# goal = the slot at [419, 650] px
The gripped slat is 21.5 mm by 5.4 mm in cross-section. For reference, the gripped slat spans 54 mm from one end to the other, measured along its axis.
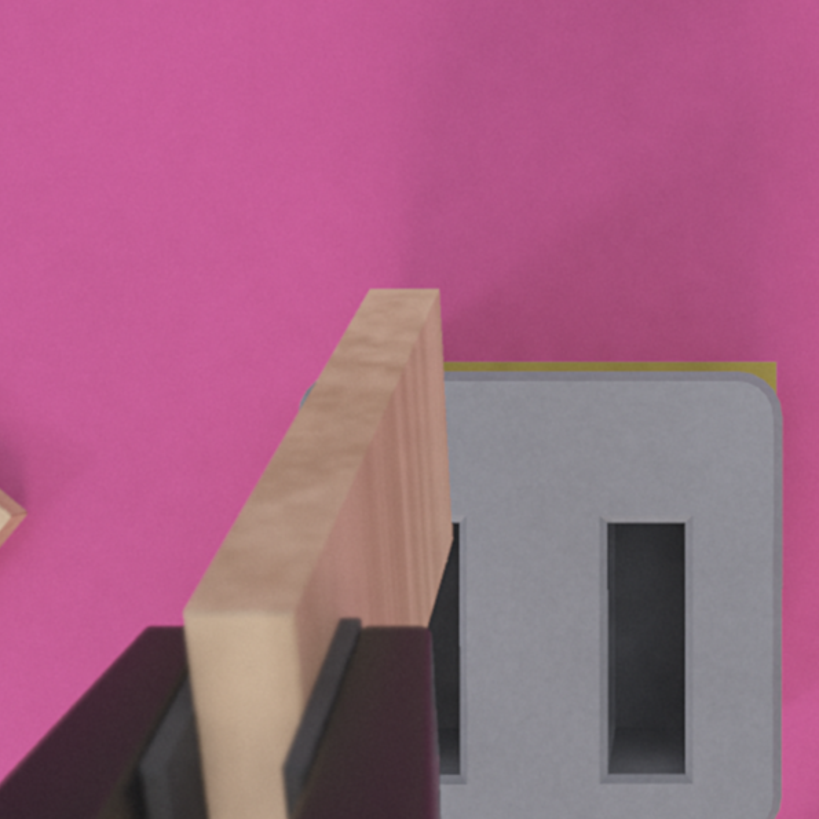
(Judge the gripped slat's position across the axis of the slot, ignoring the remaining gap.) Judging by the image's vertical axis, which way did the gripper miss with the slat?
Up

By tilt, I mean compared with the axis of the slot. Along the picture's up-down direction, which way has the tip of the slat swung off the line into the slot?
Upward

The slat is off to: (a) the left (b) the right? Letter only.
b

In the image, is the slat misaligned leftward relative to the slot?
No

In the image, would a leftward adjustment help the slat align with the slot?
Yes
